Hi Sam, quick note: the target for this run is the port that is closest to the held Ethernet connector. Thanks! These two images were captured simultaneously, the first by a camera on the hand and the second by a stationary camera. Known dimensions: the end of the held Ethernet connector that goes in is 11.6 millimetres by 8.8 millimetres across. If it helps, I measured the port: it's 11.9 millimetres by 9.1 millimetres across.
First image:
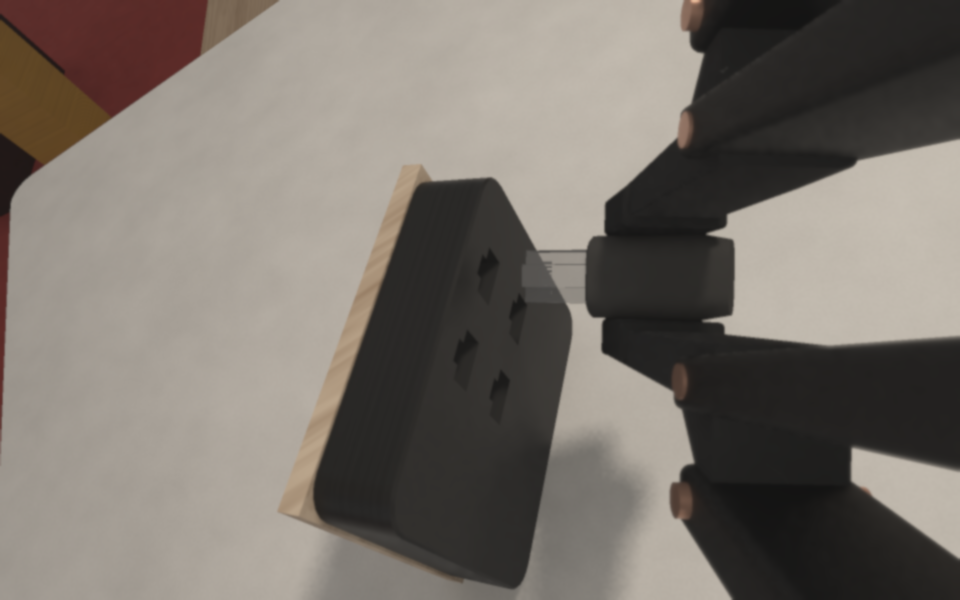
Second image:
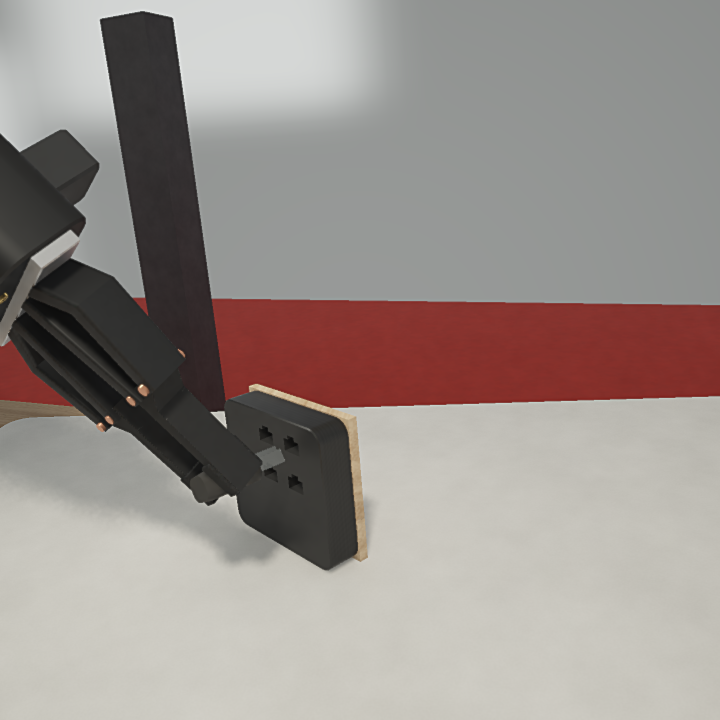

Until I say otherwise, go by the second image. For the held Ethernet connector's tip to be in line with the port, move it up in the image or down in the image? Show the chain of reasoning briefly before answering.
Leading end at [277, 457], port at [291, 447]
Gap along the axis ≈ 9.5 mm
Pushed straight in, it lands at [292, 450]
Its miss has a component of 4.0 px down in the image
Scale that way ≈ 2.03 px/mm
Offset = 4.0 / 2.03 = 2.0 mm
=> Up
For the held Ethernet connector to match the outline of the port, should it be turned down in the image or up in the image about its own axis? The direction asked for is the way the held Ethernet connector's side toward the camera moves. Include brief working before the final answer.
Across its leading end, its midline runs from [273, 448] to [280, 465]
Matched to the port, that would run from [276, 448] to [278, 465]
So it's rolled about 29° up in the image
=> Down
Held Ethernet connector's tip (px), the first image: [530, 276]
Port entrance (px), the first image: [488, 276]
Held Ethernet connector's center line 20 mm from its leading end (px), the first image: [616, 277]
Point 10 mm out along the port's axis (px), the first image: [528, 276]
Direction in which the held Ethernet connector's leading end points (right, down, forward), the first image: [-0.90, -0.02, 0.44]
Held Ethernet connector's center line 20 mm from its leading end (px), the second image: [242, 471]
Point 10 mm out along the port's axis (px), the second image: [275, 453]
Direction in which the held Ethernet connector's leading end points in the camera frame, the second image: [0.73, -0.25, 0.63]
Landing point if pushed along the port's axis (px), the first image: [492, 276]
